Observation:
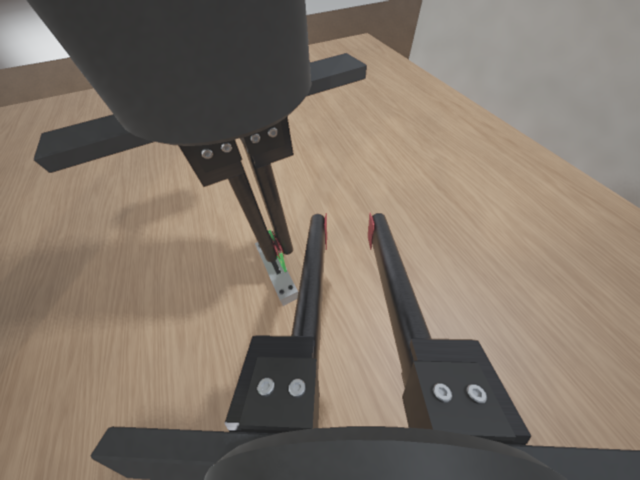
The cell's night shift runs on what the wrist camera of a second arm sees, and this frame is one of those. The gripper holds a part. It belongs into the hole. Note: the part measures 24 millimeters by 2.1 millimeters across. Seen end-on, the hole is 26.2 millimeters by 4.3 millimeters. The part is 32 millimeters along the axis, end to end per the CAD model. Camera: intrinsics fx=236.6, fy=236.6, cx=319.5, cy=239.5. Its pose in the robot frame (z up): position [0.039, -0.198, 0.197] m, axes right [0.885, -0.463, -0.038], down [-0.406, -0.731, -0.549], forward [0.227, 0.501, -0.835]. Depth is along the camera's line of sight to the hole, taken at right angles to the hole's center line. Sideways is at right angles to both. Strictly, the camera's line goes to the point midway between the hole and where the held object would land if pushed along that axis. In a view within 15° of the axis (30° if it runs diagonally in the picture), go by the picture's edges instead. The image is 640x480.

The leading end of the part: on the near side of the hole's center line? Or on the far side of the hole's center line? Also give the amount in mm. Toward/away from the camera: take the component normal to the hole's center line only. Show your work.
Leading end at (280, 261), hole at (273, 261)
Gap along the axis ≈ 1.7 mm
Pushed straight in, it lands at (280, 261)
Its miss has a component of 2.7 px to the near side
Scale that way ≈ 0.98 px/mm
Offset = 2.7 / 0.98 = 2.8 mm
Answer: 2.8 mm to the near side
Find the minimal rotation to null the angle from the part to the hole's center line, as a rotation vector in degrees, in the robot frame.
[-2, -2, 0]
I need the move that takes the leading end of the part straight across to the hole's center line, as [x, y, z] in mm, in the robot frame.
[-5.6, 3.1, 0.0]
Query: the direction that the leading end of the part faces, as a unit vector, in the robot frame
[-0.03, 0.03, -1.00]
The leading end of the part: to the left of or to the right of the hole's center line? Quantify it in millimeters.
5.8 mm right
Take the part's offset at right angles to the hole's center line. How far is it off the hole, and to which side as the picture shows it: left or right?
5.8 mm to the right
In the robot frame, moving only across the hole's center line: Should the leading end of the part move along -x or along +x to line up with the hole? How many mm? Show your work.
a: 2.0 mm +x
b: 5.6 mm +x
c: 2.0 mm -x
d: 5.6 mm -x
Move right ≈ -5.8 mm, along [1.00, -0.06, 0.00]
Move to the far side ≈ 2.8 mm, along [0.06, 1.00, 0.00]
x: -5.8 × 1.0 + 2.8 × 0.06 = -5.6 mm
Answer: d
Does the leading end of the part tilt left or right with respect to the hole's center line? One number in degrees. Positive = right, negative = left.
-2
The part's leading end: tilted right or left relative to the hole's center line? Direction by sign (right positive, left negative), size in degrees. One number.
-2
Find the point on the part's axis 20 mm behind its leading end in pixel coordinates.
(277, 249)
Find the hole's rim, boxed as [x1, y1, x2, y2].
[266, 249, 281, 275]
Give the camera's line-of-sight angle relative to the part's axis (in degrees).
29
